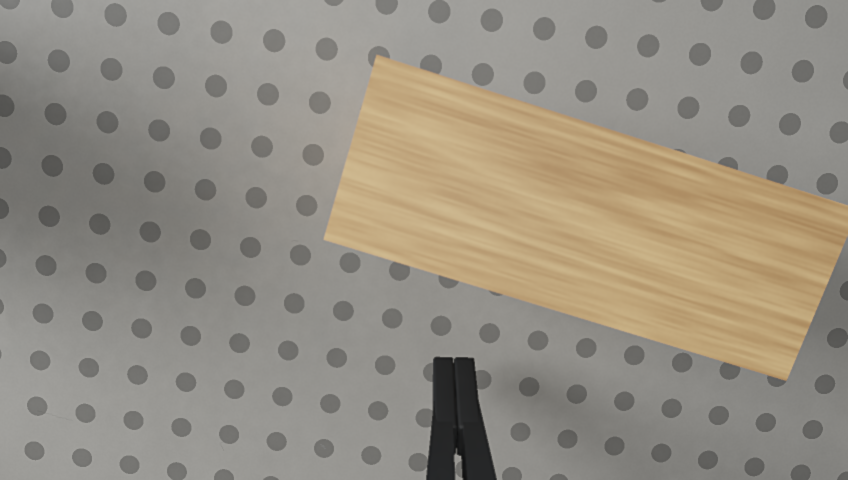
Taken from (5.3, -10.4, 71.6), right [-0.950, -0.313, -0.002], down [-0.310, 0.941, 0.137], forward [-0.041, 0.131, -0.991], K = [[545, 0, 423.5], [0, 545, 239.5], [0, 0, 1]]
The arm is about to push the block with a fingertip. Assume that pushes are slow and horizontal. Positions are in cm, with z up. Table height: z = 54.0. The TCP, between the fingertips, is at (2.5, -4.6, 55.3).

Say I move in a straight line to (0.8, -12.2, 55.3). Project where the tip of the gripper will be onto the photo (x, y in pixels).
(590, 154)

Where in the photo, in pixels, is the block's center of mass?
(554, 211)

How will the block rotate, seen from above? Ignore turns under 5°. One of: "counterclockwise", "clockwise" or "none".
counterclockwise

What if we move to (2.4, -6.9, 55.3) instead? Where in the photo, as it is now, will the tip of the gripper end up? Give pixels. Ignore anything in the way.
(479, 305)

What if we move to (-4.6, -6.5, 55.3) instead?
(686, 383)

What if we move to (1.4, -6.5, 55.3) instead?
(505, 324)

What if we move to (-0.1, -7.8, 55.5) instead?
(568, 303)

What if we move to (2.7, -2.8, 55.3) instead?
(426, 421)

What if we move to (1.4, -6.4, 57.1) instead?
(512, 348)
